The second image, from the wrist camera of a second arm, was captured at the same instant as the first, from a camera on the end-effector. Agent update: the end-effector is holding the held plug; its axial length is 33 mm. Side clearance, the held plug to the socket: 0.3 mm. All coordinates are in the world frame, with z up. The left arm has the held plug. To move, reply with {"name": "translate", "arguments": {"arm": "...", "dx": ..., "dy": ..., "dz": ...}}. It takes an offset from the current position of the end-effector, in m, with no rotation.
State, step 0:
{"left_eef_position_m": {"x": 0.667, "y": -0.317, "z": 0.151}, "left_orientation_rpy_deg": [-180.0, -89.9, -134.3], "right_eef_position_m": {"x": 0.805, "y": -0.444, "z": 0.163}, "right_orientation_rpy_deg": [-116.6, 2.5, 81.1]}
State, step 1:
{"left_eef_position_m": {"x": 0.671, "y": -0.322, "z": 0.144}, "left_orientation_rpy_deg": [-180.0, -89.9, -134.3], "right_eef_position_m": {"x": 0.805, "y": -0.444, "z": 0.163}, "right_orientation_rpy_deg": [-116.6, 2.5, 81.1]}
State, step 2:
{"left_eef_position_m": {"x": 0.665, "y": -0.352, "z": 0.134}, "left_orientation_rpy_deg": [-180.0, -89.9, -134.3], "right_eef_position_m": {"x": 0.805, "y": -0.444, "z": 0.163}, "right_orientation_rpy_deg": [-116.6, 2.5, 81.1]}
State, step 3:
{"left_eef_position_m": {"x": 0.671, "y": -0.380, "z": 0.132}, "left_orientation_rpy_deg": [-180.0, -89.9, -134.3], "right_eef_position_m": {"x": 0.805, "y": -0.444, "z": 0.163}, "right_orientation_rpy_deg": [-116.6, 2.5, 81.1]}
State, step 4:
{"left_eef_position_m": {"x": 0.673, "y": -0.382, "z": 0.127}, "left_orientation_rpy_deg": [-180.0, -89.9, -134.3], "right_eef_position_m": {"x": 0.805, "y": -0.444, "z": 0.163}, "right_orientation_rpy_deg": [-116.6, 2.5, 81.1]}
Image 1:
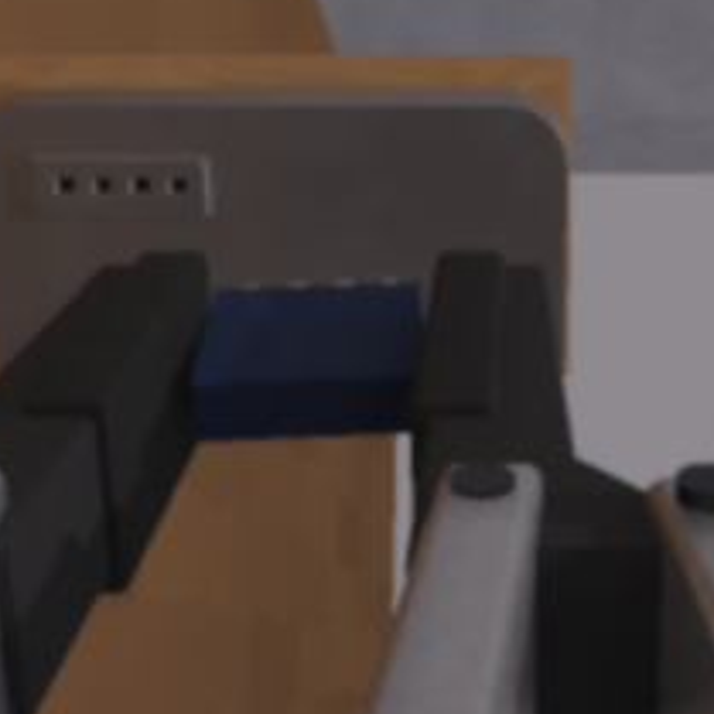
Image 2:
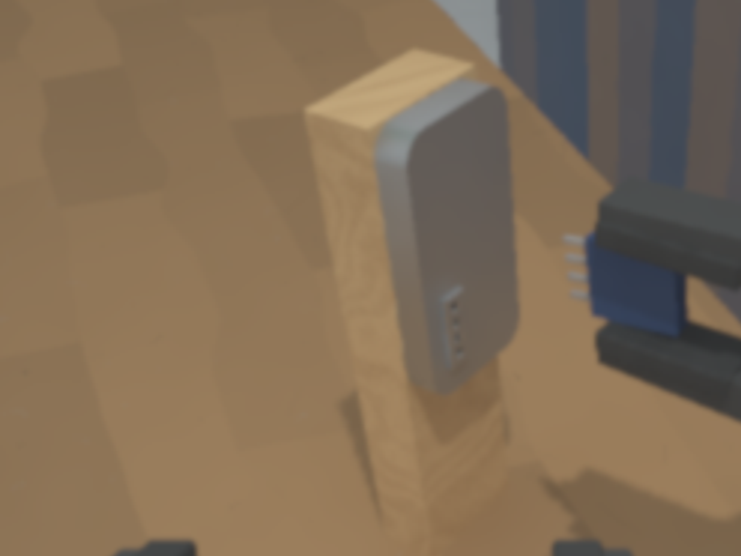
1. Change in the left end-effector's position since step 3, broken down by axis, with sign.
{"x": 0.002, "y": -0.002, "z": -0.005}
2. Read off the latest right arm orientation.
[-116.6, 2.5, 81.1]
